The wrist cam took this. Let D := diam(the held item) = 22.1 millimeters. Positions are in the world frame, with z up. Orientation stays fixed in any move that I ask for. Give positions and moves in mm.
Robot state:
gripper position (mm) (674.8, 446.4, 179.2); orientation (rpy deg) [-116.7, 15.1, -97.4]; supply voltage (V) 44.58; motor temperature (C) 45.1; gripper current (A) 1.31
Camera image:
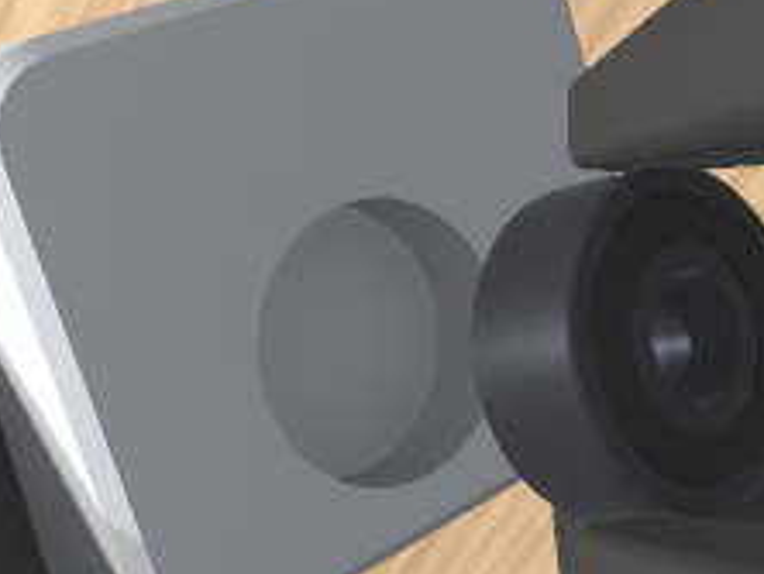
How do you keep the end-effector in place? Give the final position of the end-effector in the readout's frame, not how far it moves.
(674.8, 446.4, 179.2)
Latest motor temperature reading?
45.1 C
